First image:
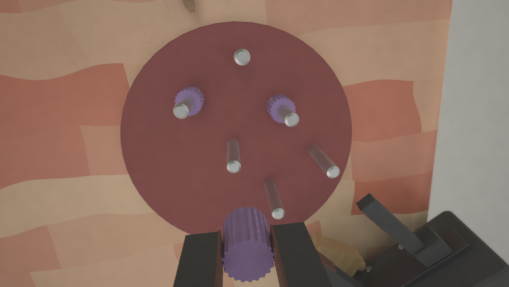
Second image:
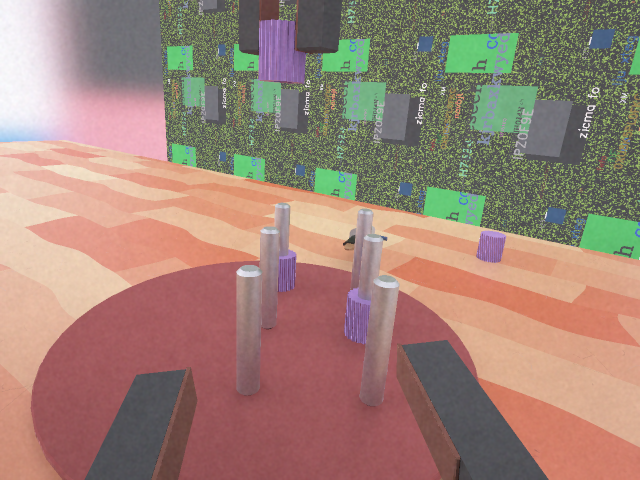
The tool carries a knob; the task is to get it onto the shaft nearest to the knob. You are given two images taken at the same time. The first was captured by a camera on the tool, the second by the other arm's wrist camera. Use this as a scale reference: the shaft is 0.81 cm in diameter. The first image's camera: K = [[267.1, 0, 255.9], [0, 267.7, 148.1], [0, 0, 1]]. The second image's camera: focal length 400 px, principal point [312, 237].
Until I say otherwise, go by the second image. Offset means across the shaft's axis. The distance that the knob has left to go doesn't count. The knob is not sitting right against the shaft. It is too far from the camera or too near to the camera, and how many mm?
Too near to the camera, by 2 mm.

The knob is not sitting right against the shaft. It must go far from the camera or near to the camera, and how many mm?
Far from the camera, by 2 mm.

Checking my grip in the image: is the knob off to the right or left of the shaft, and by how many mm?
Right, 3 mm

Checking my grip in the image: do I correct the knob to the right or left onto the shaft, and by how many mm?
Left, 3 mm
